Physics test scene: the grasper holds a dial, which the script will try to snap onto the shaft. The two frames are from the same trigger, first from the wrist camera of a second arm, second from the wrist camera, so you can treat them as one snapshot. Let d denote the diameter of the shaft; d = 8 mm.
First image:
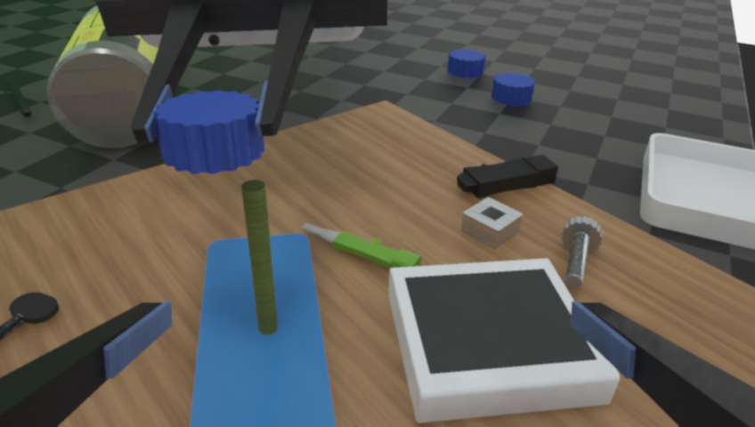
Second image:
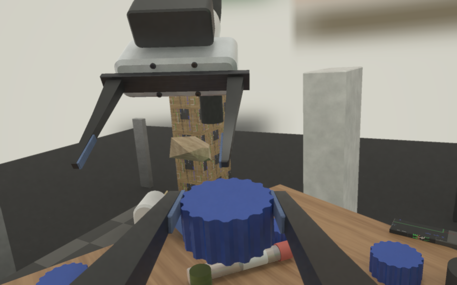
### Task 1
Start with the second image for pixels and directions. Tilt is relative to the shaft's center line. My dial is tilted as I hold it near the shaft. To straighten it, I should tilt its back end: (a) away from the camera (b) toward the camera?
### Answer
a

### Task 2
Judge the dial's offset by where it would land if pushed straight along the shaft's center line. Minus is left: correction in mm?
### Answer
-11.2 mm

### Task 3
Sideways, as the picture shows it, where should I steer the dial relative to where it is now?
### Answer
Further left

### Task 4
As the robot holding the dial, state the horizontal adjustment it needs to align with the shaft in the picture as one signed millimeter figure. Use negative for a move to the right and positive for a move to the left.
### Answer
+11.2 mm
